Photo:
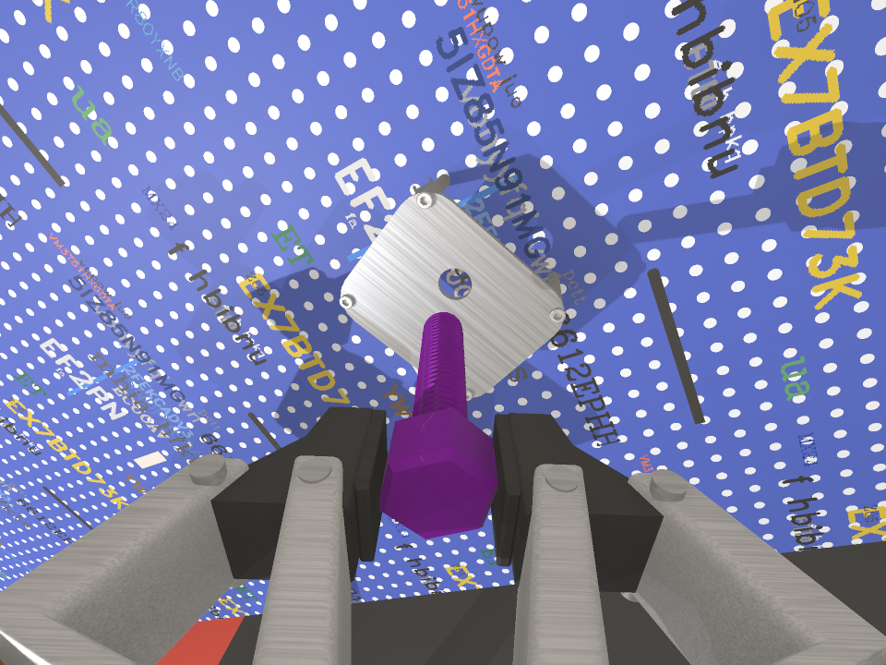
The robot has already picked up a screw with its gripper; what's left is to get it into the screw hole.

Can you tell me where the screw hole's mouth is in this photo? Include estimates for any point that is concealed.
(455,284)

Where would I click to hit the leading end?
(443,329)

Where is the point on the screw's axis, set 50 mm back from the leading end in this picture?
(439,441)

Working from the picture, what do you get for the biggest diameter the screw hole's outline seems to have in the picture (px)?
34 px

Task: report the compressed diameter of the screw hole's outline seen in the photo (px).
31 px

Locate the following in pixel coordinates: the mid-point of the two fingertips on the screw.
(439,446)

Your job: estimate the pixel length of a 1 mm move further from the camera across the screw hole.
2.5

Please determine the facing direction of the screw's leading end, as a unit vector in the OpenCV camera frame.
[0.02, -0.45, 0.89]

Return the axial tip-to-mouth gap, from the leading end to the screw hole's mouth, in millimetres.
34.2 mm

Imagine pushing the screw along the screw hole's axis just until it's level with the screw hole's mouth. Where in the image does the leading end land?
(459,285)

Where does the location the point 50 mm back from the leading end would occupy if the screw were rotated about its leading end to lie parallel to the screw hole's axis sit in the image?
(398,447)

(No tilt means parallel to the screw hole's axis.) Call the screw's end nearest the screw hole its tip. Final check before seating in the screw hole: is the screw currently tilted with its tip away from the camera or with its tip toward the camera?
It is tilted with its tip 6° away from the camera.

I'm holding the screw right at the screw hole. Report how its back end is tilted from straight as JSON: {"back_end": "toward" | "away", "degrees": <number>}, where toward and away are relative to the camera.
{"back_end": "toward", "degrees": 6}

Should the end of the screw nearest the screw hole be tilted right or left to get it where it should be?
right

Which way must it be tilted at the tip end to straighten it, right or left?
right
